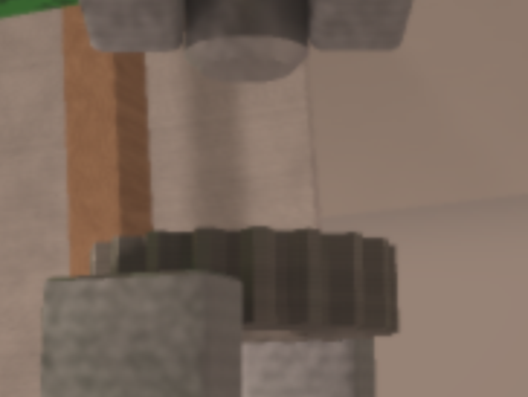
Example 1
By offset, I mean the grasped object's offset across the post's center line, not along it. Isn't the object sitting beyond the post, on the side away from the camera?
Yes
